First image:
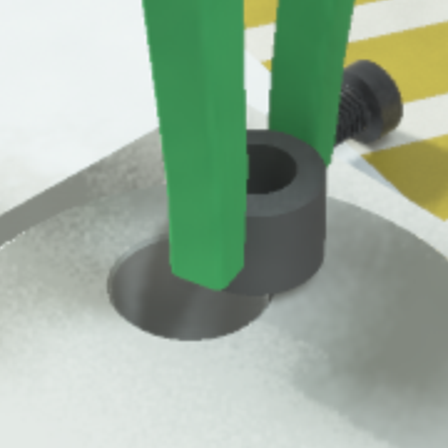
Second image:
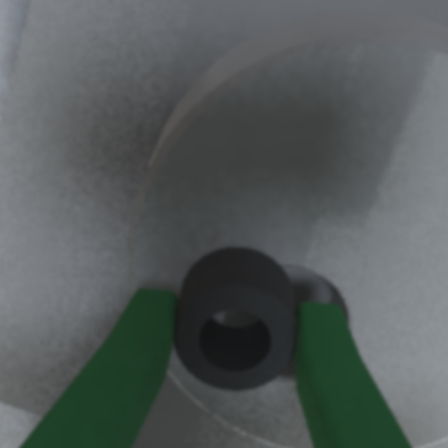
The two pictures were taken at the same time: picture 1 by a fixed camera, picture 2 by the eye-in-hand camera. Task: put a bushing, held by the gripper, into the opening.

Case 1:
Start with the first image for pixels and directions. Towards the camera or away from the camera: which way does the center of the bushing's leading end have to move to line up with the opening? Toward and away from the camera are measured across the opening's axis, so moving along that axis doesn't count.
towards
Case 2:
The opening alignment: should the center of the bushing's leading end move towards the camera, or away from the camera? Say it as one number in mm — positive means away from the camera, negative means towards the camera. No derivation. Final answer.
-6.0
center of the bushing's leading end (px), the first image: (256, 250)
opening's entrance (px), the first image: (190, 283)
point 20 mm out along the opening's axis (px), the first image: (191, 181)
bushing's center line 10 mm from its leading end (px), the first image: (256, 200)
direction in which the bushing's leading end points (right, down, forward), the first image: [-0.02, 0.85, 0.53]
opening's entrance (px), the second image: (285, 325)
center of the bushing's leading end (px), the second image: (236, 298)
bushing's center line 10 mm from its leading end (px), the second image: (235, 324)
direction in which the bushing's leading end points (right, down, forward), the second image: [0.07, -0.47, 0.88]
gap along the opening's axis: 1.9 mm
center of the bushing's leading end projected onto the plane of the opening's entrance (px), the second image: (236, 294)
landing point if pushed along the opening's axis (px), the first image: (255, 259)
